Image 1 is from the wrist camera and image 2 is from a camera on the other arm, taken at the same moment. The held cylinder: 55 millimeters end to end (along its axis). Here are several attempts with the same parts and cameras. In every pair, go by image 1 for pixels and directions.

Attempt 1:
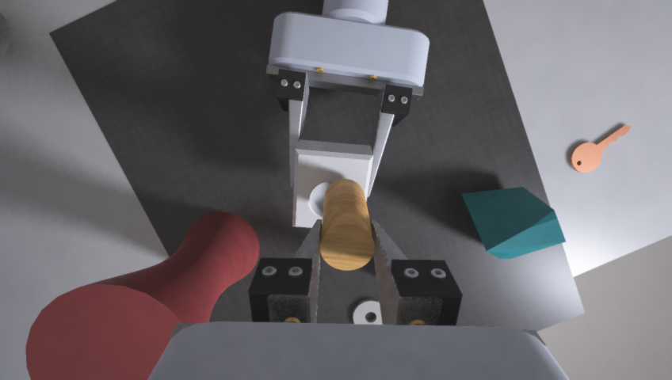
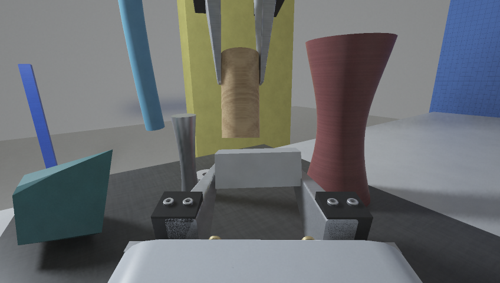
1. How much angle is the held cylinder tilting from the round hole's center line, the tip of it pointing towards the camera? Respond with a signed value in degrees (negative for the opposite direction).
-3
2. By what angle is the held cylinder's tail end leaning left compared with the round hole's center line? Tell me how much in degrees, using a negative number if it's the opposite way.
0
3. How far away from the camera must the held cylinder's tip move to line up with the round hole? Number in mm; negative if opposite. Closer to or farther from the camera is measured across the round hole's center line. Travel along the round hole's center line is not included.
7
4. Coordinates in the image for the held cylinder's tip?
(344, 197)
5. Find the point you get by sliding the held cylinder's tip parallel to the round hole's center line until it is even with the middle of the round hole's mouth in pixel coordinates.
(344, 192)

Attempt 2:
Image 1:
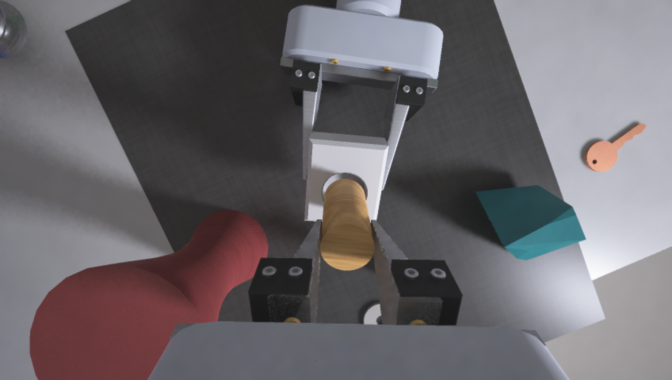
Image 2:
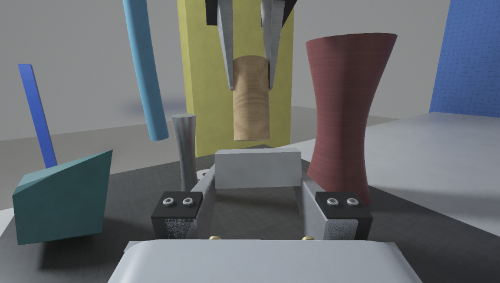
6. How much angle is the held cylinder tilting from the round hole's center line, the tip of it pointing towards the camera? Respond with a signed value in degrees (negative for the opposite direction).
0
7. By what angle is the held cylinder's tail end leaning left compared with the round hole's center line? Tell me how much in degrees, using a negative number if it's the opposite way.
0
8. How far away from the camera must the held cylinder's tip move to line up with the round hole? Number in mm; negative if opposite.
0
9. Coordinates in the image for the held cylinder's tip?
(344, 197)
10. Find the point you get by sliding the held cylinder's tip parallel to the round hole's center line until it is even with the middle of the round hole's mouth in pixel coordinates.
(344, 193)

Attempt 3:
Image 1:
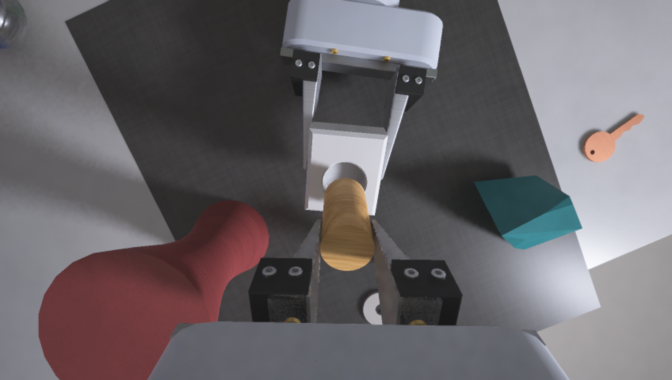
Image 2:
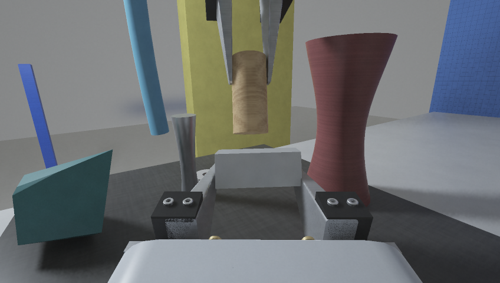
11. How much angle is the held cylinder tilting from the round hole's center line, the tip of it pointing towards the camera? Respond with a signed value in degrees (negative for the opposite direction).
0
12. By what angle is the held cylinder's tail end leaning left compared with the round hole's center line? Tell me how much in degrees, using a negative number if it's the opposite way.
0
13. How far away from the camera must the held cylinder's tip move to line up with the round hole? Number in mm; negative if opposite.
-4
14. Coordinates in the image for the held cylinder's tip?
(344, 196)
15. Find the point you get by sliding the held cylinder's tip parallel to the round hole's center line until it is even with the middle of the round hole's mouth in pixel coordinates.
(344, 189)
